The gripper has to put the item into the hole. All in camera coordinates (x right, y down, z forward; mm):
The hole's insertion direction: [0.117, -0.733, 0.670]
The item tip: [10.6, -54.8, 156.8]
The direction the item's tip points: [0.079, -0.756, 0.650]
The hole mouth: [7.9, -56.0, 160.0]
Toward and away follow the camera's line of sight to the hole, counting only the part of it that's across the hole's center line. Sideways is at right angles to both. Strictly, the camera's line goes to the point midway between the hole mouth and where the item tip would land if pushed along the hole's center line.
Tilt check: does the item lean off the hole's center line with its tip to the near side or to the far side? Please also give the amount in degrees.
near side, 1°

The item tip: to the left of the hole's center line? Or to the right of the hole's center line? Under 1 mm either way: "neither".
right

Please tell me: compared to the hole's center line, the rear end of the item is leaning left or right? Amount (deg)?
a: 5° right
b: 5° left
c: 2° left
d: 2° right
d

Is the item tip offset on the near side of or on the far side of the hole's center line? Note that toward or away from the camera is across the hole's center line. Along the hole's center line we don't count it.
near side
